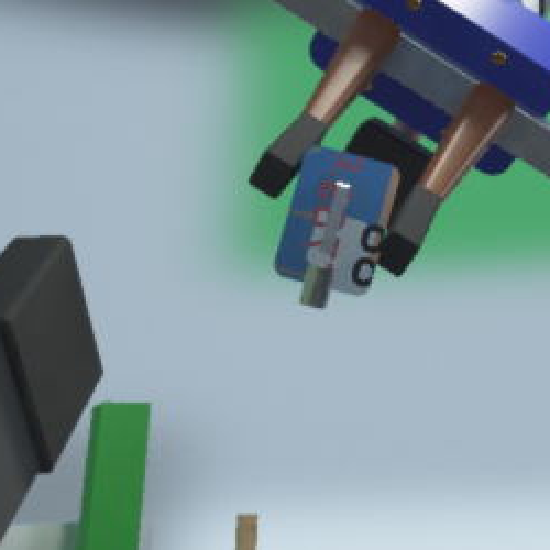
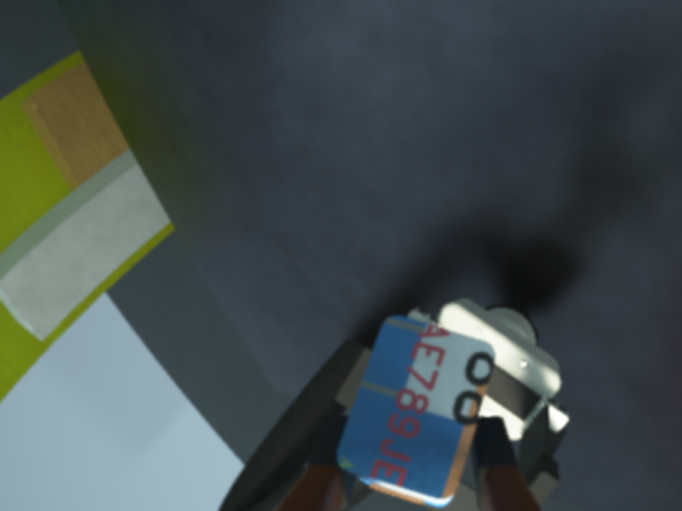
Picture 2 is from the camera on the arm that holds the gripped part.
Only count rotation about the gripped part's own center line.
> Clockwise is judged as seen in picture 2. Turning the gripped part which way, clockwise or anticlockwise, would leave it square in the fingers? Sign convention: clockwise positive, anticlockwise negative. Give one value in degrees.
-17
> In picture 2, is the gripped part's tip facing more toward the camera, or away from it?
Away
